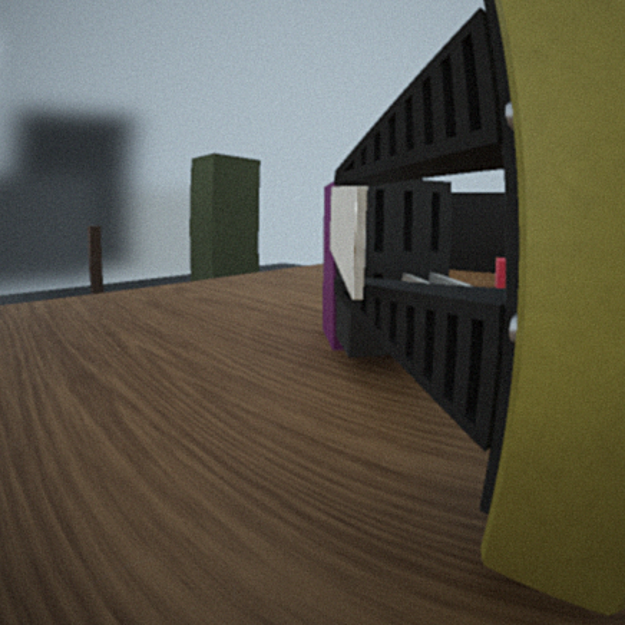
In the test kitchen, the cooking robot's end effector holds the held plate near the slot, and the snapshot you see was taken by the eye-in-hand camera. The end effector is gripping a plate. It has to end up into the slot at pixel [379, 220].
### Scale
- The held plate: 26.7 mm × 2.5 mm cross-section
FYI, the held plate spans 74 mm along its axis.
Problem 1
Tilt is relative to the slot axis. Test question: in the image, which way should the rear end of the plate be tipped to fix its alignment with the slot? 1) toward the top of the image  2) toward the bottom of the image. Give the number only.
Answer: 1

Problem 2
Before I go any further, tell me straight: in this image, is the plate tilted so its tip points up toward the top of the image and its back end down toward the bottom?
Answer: Yes

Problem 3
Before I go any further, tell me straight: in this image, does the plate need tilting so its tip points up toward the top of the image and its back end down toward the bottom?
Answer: No

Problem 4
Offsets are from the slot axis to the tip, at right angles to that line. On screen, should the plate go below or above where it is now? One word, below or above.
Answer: below

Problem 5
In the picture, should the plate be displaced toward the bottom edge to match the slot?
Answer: Yes

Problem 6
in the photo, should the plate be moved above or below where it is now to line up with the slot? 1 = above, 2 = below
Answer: 2

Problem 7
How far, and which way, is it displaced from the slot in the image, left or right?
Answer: 21.3 mm left

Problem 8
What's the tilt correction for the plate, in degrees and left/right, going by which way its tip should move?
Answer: 5° left

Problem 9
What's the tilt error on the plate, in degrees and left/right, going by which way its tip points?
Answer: 5° right

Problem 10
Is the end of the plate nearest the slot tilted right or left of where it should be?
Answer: right
